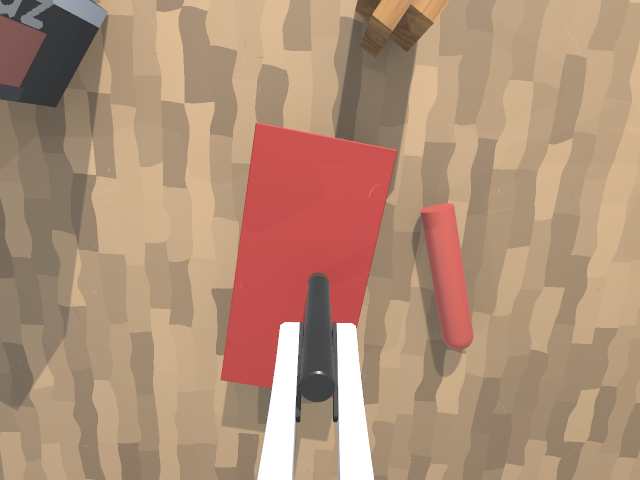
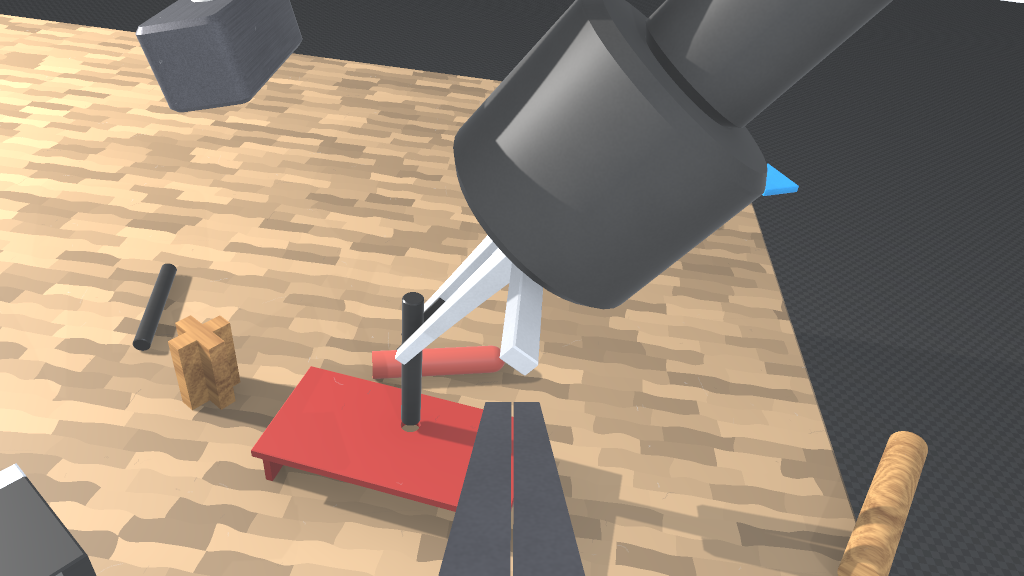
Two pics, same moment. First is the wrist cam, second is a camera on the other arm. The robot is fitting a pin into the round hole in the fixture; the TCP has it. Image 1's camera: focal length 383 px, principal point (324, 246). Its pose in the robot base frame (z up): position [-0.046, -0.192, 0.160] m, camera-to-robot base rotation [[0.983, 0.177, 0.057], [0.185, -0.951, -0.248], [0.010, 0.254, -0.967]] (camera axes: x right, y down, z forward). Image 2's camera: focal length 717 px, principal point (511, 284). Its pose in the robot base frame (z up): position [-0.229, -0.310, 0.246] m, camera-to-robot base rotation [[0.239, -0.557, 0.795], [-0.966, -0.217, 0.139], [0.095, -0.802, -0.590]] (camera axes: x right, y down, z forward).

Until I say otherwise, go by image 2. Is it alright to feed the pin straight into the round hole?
Yes. It's lined up and straight, so push it straight in.
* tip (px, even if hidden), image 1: (318, 285)
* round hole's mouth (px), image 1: (318, 282)
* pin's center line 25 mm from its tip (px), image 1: (318, 313)
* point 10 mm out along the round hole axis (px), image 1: (318, 291)
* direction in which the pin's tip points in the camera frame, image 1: [-0.01, -0.26, 0.97]
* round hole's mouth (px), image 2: (410, 424)
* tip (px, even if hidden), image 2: (410, 419)
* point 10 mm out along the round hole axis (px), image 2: (410, 407)
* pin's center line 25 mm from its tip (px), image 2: (411, 374)
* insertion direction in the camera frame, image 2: [-0.09, 0.80, 0.59]
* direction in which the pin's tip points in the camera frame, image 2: [-0.10, 0.80, 0.59]
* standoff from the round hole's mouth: 3.2 mm
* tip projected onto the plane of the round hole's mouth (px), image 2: (410, 424)
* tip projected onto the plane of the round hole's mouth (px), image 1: (318, 282)
